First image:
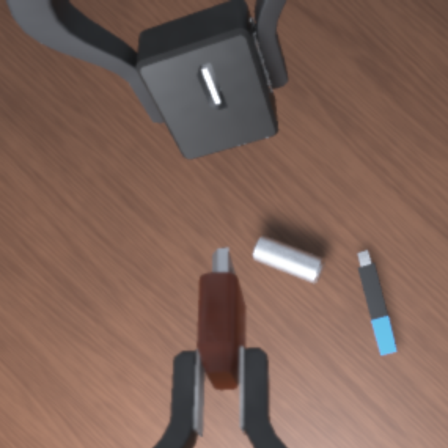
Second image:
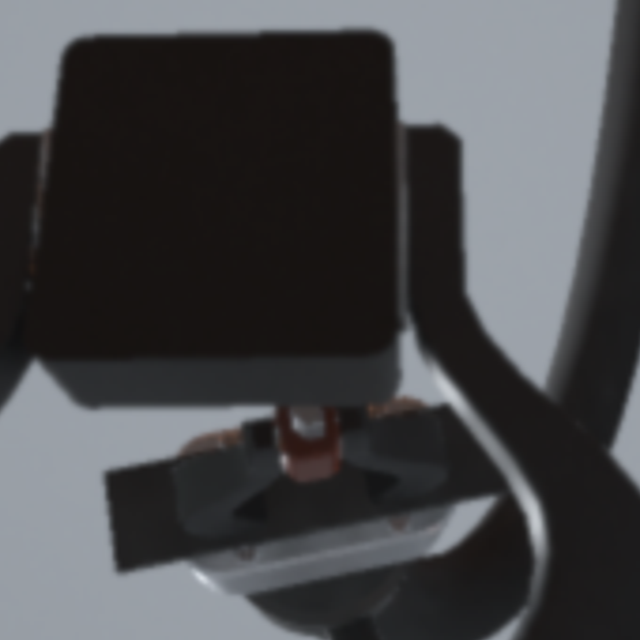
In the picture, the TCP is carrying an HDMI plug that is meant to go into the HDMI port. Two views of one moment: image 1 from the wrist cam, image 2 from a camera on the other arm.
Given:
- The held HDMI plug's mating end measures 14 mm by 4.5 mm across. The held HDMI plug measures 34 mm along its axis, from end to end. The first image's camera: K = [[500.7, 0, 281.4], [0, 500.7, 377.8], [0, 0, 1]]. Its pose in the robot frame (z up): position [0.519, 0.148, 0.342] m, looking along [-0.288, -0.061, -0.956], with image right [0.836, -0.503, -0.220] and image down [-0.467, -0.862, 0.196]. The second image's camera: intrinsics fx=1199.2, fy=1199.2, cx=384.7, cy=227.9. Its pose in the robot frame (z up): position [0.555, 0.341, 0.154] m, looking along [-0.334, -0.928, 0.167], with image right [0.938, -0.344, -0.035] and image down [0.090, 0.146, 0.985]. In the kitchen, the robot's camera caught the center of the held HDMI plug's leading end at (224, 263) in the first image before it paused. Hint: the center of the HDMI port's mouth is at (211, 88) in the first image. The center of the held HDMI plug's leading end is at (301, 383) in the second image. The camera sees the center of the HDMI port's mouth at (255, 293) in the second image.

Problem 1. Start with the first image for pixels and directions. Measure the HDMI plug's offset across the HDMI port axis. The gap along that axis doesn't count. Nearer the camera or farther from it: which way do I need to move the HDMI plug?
Nearer the camera.
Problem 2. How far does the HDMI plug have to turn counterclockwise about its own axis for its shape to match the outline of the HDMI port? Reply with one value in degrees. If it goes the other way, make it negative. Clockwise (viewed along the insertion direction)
+10.6
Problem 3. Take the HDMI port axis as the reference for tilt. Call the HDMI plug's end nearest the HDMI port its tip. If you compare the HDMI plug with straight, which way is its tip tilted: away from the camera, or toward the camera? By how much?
Toward the camera, 5.3 degrees
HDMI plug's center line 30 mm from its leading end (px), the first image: (222, 365)
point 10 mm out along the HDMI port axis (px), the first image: (211, 110)
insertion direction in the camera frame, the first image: [-0.07, -0.90, 0.44]
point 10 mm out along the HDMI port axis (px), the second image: (266, 326)
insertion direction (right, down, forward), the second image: [-0.03, -0.43, -0.90]
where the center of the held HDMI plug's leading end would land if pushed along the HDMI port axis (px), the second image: (251, 214)
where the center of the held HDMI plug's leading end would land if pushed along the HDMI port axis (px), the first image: (220, 116)
